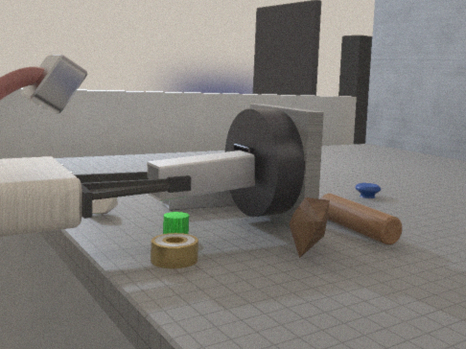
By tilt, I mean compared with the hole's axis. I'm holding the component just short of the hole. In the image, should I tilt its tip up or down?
Down
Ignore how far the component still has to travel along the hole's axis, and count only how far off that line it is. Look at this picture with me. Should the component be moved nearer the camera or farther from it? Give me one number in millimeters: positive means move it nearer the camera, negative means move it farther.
-15 mm
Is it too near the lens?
Yes
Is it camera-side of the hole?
Yes.
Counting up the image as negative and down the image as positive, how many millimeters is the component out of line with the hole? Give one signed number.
+6 mm
